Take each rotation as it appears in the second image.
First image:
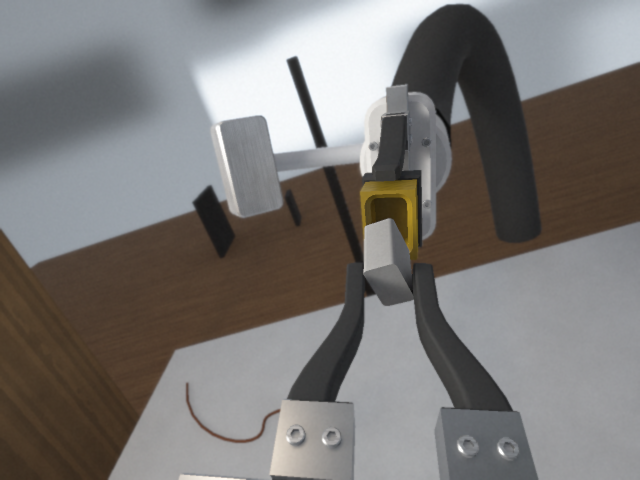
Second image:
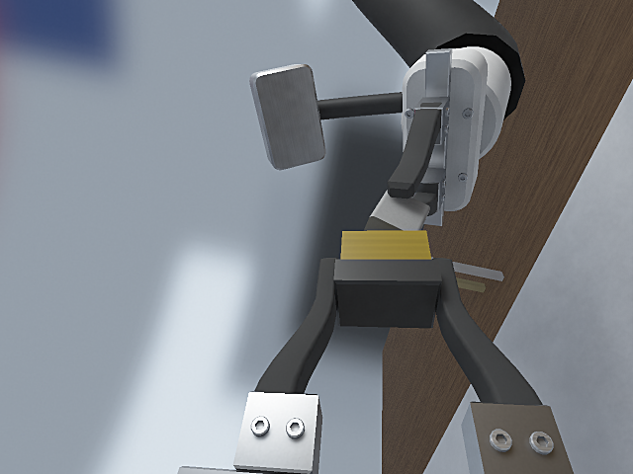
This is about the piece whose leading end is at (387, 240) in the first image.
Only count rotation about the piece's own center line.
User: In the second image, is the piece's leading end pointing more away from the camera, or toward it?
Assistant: toward
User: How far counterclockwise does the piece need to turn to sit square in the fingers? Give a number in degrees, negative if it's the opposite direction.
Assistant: 23
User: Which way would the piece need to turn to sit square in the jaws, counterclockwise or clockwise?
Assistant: counterclockwise
